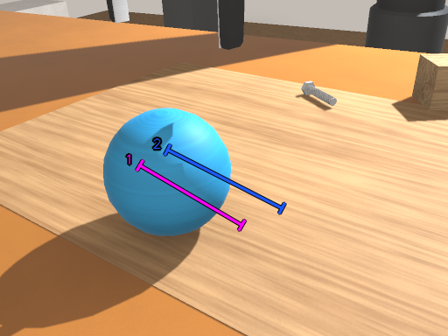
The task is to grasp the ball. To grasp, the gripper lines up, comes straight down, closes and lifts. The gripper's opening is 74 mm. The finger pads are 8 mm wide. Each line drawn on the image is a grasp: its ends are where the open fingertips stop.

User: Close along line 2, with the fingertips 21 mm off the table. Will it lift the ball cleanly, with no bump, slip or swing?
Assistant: No
